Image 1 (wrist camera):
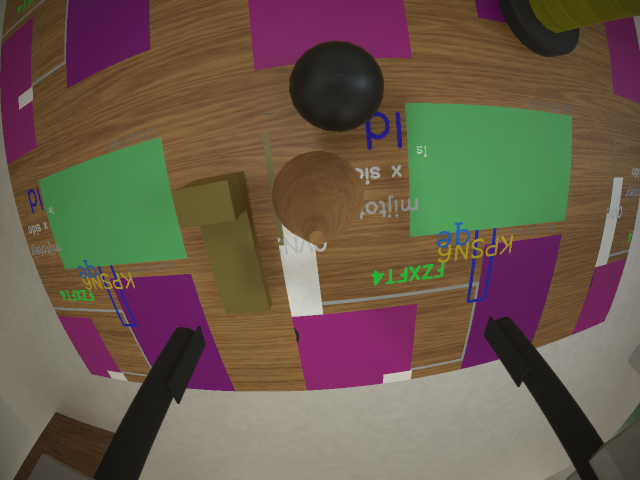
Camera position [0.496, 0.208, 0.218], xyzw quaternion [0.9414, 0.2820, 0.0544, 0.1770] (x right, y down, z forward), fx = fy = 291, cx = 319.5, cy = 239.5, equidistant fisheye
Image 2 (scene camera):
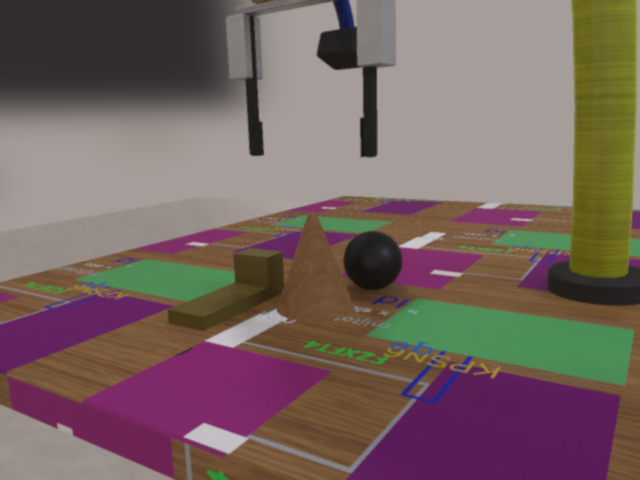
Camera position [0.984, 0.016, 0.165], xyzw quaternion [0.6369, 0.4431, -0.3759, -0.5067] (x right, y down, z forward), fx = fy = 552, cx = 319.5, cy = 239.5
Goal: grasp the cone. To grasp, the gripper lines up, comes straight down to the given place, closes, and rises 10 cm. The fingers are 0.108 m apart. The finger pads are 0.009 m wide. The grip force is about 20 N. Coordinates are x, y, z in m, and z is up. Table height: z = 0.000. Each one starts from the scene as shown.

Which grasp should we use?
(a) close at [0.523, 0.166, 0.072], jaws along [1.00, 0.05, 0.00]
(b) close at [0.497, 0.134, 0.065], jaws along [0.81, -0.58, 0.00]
(a)
